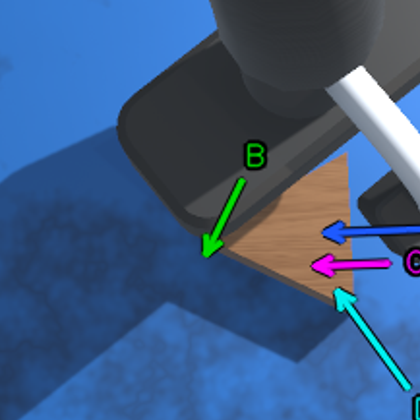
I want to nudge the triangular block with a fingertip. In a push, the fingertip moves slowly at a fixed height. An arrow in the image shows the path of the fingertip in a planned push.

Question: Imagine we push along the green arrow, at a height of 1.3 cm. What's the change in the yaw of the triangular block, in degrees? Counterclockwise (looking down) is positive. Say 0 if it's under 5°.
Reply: 18

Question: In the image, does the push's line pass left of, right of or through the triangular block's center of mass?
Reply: Left of it

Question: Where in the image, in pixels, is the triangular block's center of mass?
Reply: (300, 236)

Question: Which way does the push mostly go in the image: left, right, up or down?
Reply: down

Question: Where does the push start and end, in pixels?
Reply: From (241, 180) to (206, 253)
